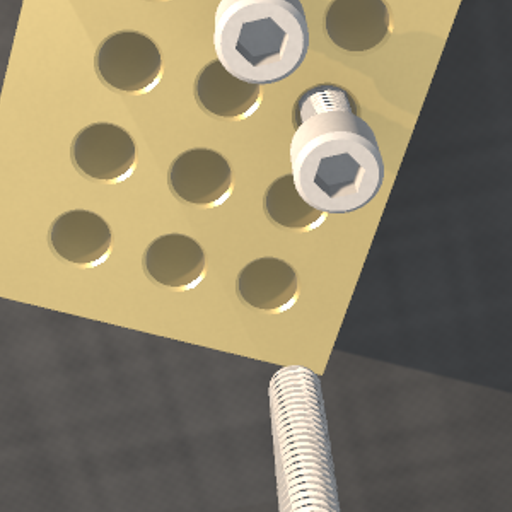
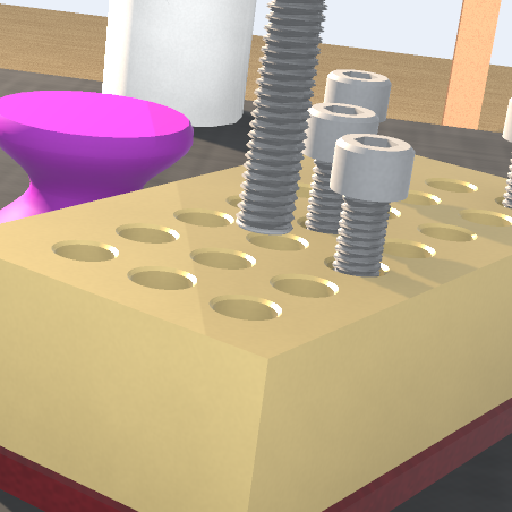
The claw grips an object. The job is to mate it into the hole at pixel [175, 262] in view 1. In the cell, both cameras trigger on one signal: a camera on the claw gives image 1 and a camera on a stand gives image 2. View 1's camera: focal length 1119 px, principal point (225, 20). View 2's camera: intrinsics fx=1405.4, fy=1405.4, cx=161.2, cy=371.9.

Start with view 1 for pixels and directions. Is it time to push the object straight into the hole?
No. Shift the object 18.4 mm to the left and 12.6 mm nearer to the camera. Then guide it straight in.
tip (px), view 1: (294, 386)
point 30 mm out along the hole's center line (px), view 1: (165, 379)
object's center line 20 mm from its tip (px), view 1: (305, 476)
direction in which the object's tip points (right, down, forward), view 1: [-0.01, -0.29, 0.96]
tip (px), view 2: (263, 227)
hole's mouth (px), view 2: (162, 277)
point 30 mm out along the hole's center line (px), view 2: (182, 79)
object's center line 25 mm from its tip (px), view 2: (292, 40)
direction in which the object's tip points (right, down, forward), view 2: [-0.12, 0.92, 0.36]
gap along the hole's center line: 14.9 mm
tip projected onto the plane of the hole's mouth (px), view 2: (250, 329)
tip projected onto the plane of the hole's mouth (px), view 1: (289, 329)
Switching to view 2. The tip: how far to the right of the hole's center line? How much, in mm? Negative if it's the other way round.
13.5
